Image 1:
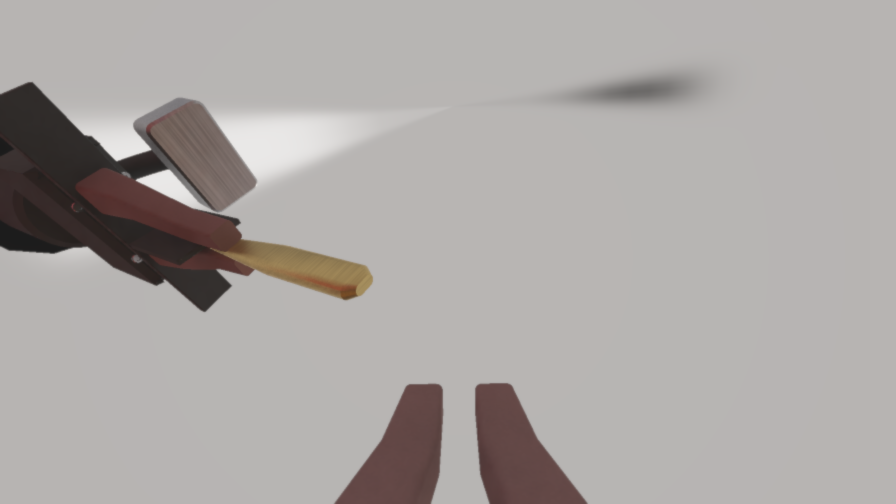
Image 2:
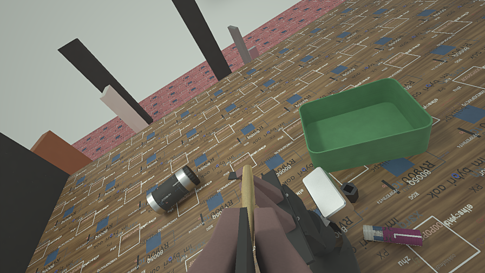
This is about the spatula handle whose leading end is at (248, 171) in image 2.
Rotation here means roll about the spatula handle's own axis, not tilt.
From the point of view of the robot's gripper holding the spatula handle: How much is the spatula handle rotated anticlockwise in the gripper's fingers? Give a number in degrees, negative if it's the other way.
6.6

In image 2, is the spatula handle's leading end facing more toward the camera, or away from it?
Away

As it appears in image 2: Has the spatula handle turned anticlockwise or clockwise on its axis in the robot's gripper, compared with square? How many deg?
6.6° anticlockwise
